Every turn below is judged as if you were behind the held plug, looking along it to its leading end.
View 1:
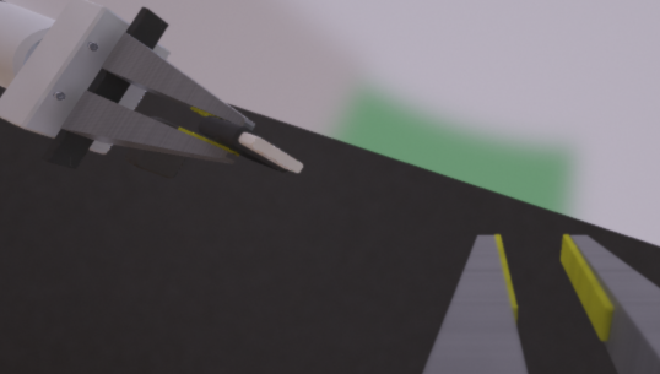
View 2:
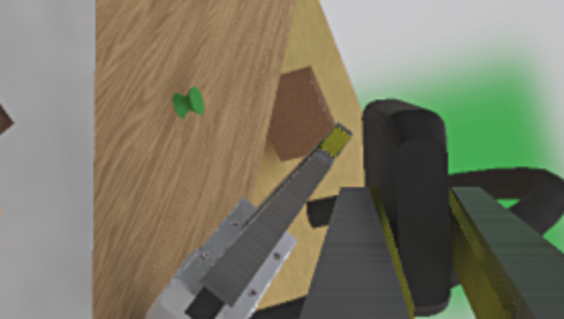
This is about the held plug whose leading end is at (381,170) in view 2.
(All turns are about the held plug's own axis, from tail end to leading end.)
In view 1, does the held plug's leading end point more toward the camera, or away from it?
Toward
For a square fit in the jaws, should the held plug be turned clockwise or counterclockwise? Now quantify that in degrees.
3° clockwise
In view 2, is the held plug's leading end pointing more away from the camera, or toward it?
Away
